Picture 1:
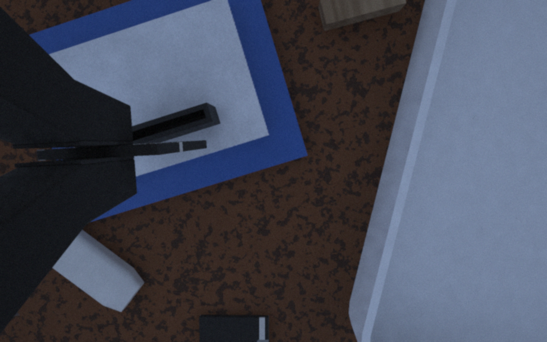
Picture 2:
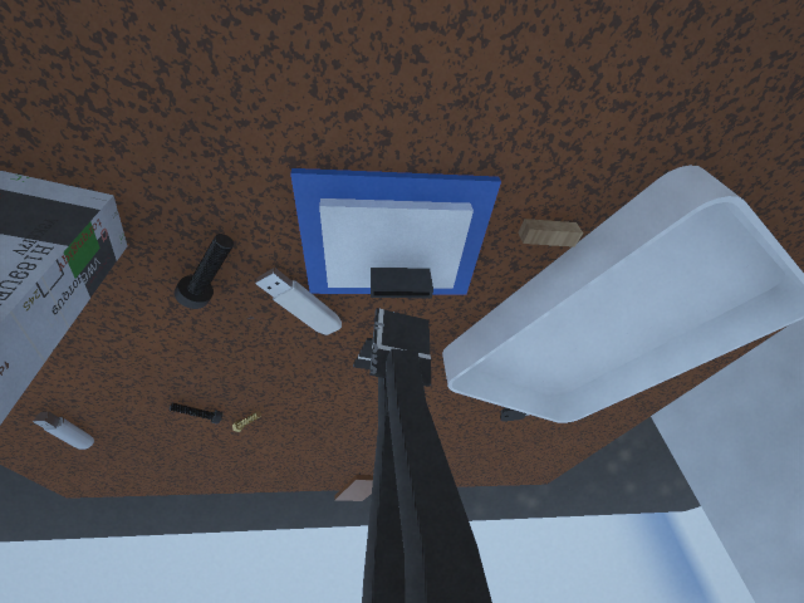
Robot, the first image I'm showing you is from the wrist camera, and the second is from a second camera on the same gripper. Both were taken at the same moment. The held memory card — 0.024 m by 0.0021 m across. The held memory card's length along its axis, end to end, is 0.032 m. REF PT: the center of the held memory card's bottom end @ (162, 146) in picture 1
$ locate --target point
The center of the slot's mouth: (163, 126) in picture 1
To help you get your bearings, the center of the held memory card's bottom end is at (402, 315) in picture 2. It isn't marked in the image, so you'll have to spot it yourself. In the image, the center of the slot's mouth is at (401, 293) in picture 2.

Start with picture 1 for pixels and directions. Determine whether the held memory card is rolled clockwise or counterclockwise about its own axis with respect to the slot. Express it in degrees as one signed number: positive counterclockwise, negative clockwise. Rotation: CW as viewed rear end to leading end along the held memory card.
-14

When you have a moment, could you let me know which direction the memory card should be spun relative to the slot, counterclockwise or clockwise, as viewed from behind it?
Counterclockwise

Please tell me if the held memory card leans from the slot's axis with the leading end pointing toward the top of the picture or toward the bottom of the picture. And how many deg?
Up, 2°

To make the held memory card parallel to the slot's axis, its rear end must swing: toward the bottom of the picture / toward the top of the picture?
Up

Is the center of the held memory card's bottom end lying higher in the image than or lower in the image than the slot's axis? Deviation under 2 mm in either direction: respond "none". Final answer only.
Lower

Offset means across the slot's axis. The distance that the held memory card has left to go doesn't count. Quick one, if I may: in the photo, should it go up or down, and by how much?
Up, 5.4 mm

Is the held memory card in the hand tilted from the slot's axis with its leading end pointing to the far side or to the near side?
Near side

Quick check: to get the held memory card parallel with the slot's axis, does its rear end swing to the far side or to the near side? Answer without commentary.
Near side

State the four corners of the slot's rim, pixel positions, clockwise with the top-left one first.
(121, 134), (203, 109), (206, 117), (124, 143)

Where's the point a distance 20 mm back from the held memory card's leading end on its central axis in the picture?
(126, 149)

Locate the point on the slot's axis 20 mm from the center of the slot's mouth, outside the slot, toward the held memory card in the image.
(137, 123)

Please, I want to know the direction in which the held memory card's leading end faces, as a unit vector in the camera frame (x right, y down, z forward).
[0.11, -0.10, 0.99]

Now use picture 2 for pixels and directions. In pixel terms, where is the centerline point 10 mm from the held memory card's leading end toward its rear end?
(402, 333)

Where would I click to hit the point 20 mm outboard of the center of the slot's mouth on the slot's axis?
(405, 329)

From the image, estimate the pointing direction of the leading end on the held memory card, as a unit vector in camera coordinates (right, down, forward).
[0.02, -0.74, 0.68]

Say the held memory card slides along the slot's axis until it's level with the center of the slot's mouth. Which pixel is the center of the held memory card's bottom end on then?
(401, 302)

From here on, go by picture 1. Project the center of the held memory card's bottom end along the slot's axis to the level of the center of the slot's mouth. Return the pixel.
(170, 146)
